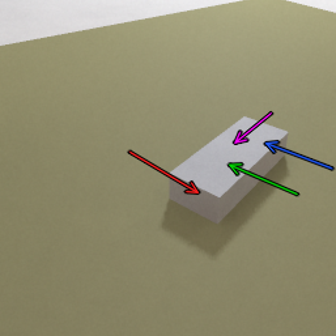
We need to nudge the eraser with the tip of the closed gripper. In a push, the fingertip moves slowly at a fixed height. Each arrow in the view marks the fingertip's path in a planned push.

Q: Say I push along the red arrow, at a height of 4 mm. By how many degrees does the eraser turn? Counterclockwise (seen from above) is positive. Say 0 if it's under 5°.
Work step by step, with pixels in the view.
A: The push goes from [129, 151] to [197, 192].
In the view, it goes mostly right.
The center of mass is at [232, 163].
The push's line passes below the center of mass.
Pushing right, below the center of mass, turns it counterclockwise.
Answer: 33
